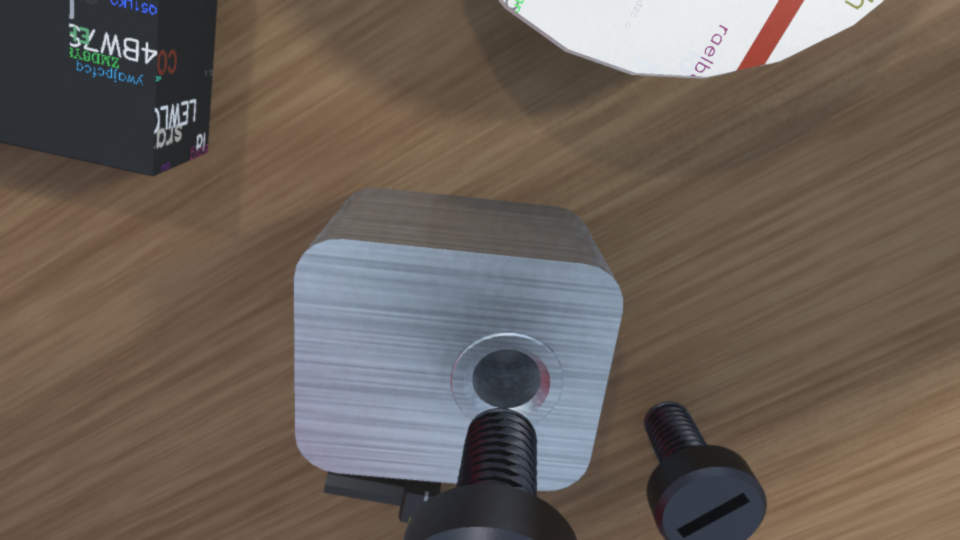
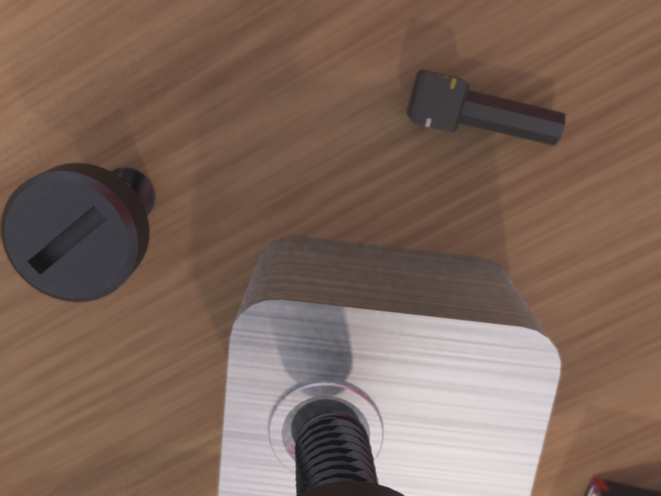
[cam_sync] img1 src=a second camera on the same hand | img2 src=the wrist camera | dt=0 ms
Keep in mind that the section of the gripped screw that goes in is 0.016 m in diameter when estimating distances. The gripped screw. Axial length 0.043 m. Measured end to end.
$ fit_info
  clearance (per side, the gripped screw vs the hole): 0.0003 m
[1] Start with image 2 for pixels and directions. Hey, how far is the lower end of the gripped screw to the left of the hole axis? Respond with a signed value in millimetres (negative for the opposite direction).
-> -1.4
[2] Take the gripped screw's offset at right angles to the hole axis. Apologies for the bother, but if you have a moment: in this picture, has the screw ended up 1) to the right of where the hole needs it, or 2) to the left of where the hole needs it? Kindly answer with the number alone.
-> 1
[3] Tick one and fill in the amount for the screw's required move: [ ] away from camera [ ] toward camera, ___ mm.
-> Away from camera, 6.1 mm
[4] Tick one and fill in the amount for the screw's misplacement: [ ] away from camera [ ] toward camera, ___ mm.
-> Toward camera, 6.1 mm
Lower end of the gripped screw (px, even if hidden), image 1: (501, 435)
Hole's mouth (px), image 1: (506, 384)
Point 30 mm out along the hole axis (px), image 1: (513, 470)
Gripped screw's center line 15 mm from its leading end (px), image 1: (497, 482)
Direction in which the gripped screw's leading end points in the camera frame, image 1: [0.09, -0.37, 0.93]
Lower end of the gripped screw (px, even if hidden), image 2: (331, 441)
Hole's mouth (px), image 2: (325, 435)
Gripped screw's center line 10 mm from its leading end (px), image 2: (335, 471)
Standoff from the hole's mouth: 11.5 mm
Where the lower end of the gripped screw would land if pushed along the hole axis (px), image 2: (332, 412)
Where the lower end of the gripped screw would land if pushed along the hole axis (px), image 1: (499, 405)
